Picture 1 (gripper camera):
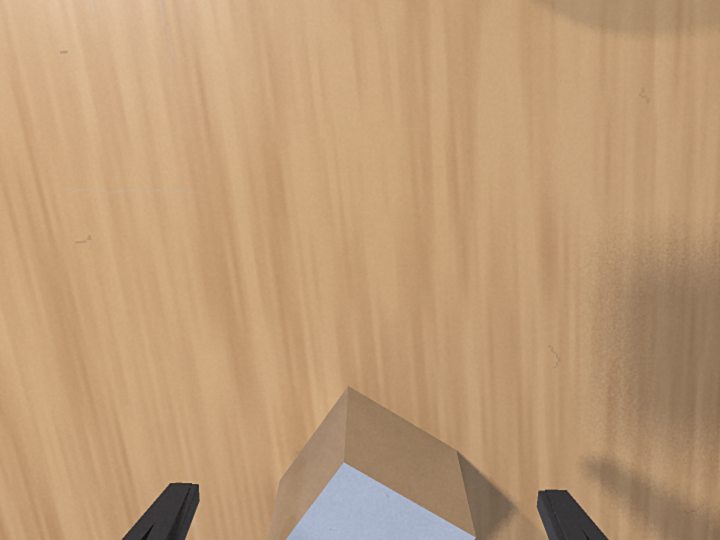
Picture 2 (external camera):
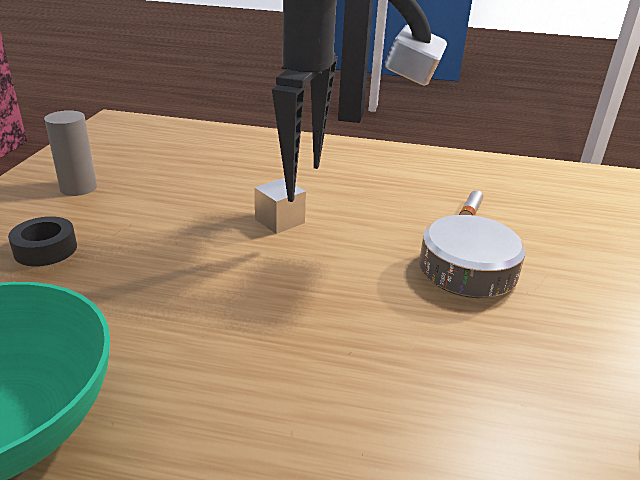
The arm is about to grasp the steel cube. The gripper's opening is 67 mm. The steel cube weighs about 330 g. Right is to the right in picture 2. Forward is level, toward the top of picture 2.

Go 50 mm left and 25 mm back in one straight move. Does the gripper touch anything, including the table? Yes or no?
No
